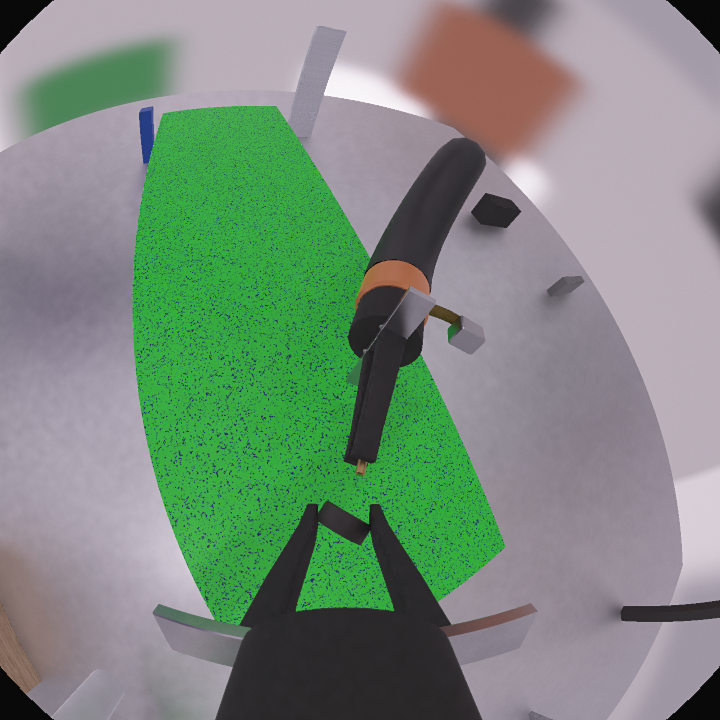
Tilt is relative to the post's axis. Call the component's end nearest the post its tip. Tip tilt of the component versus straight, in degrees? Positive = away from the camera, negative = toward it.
-11°
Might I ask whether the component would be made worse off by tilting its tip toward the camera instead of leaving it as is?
Yes
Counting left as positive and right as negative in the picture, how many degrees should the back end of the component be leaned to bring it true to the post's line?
-19°
